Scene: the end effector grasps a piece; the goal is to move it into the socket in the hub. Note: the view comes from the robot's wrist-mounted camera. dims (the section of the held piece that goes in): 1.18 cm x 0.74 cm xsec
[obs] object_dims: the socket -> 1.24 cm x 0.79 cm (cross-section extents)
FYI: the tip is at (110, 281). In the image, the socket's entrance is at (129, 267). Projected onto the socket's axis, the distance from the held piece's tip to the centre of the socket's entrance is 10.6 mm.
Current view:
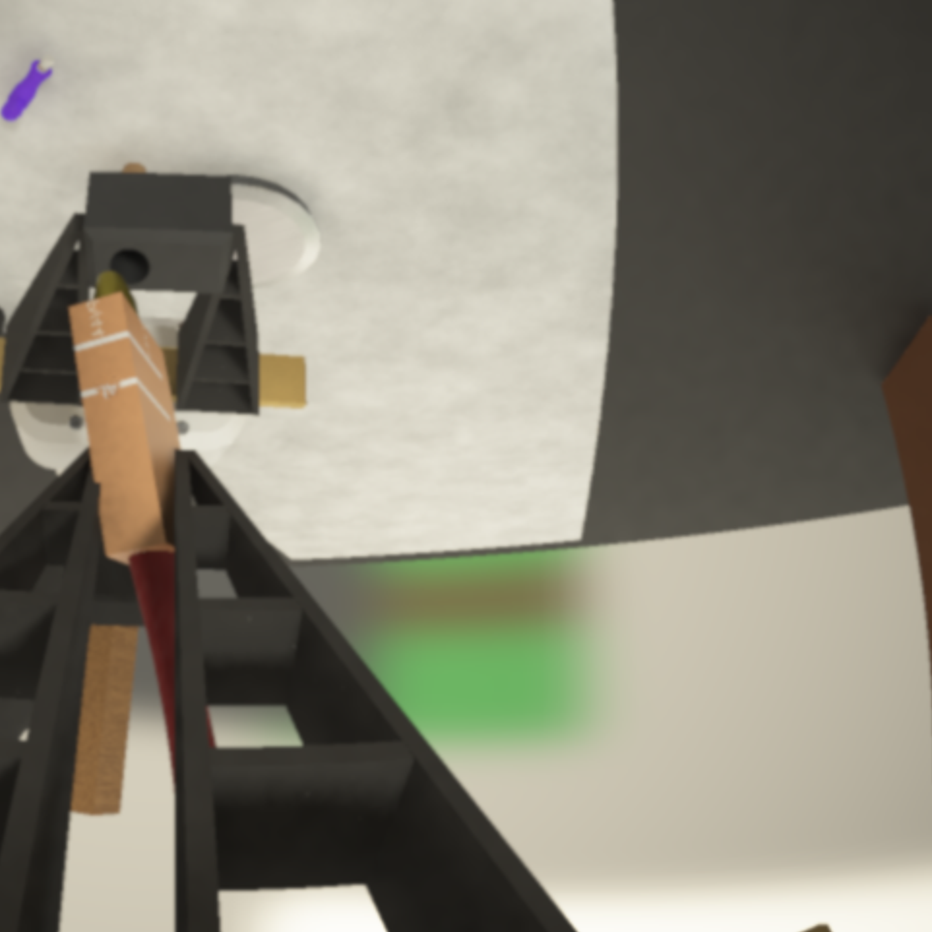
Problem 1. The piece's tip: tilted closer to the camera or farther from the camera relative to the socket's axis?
closer

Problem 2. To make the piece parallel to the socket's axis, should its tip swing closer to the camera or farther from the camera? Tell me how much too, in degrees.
farther, 3°

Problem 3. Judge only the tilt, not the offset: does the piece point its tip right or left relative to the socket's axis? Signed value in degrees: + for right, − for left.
-12

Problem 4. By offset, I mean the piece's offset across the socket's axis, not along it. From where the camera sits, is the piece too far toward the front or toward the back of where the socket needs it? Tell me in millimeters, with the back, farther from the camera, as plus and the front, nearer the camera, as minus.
-10.6 mm

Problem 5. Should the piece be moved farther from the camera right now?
Yes

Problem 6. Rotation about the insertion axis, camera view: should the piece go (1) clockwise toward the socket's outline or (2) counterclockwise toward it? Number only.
1

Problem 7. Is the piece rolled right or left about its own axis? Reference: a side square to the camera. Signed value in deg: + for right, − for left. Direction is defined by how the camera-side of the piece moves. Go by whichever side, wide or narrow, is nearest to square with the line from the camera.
-13

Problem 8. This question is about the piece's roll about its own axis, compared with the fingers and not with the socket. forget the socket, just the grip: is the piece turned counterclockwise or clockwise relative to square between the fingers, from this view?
counterclockwise

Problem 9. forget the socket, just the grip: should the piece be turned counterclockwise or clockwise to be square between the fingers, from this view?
clockwise

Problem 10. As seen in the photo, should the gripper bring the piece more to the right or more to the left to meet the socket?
It should bring it more to the right.

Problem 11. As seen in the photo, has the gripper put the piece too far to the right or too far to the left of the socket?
It has put it too far to the left.

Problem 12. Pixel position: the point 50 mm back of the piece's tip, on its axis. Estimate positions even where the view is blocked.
(159, 559)

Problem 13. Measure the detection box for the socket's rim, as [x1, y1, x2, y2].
[109, 248, 149, 284]

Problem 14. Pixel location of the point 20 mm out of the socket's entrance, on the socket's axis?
(124, 356)

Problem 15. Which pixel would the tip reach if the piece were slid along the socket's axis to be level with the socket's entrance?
(114, 233)

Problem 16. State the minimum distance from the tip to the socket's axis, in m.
0.0111 m
